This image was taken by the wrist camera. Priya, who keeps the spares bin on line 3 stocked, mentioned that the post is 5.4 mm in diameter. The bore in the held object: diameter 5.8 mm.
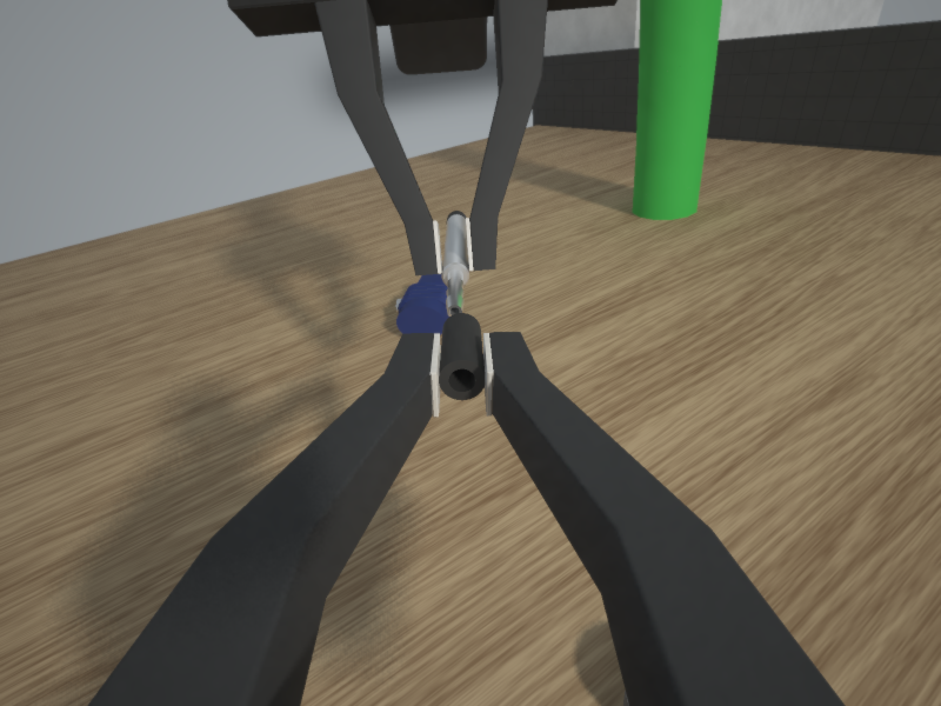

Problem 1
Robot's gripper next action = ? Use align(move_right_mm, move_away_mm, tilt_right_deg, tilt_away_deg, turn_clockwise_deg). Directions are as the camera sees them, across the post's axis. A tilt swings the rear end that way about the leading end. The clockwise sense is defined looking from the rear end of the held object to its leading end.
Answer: align(-2.0, -1.2, 0, 2, 0)
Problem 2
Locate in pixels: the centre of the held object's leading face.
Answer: (461, 330)
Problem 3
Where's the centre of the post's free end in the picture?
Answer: (454, 311)
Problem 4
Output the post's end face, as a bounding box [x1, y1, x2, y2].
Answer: [447, 304, 462, 318]
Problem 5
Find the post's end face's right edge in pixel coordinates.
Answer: (462, 311)
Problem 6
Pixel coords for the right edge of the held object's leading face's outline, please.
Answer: (480, 330)
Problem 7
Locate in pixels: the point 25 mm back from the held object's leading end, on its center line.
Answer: (462, 378)
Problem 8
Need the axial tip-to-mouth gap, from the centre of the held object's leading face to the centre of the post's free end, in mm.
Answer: 9.1 mm
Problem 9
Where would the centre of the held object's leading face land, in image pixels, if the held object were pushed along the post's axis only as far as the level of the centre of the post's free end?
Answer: (461, 315)
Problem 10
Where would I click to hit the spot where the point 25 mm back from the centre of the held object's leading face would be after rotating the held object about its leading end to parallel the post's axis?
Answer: (462, 381)
